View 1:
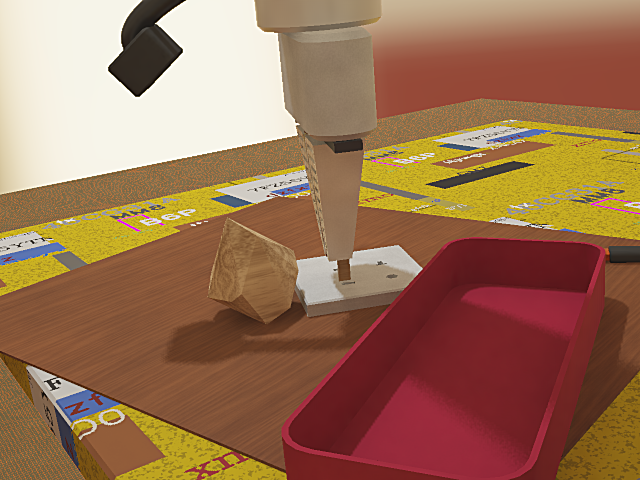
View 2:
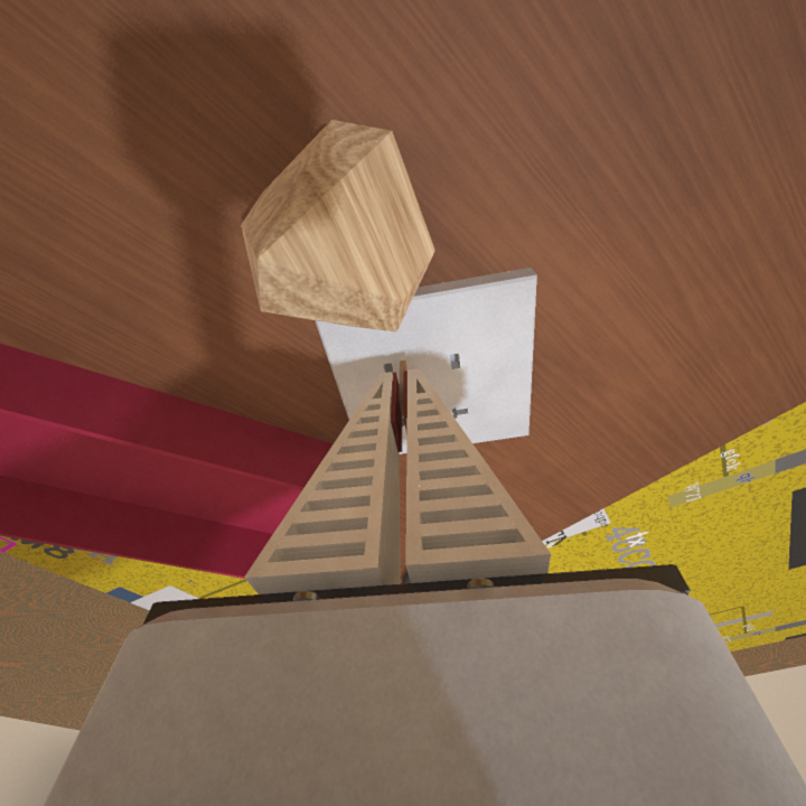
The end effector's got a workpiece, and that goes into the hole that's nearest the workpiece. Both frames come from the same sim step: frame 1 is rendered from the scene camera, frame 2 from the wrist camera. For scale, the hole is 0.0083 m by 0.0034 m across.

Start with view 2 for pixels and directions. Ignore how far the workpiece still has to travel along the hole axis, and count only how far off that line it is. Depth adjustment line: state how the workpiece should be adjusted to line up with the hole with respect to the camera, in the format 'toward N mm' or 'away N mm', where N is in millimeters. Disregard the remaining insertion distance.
away 2 mm
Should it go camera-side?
No.
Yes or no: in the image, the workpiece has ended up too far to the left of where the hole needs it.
No
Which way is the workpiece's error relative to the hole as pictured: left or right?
Right
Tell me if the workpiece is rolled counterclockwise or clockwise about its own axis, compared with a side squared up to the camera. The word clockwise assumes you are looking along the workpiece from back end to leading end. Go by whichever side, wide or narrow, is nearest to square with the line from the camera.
Counterclockwise
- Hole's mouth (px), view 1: (348, 283)
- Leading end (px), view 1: (344, 279)
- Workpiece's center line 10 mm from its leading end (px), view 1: (343, 265)
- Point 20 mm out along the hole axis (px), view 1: (346, 252)
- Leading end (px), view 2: (404, 368)
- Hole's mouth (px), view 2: (389, 372)
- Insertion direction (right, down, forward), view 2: [-0.04, -0.63, 0.77]
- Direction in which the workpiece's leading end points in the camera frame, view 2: [0.00, -0.64, 0.77]
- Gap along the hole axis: 0 mm
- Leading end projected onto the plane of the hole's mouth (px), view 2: (404, 367)
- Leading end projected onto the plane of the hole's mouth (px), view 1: (344, 280)
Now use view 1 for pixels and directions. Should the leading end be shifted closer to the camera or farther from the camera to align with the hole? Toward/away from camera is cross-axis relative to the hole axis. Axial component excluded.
Closer
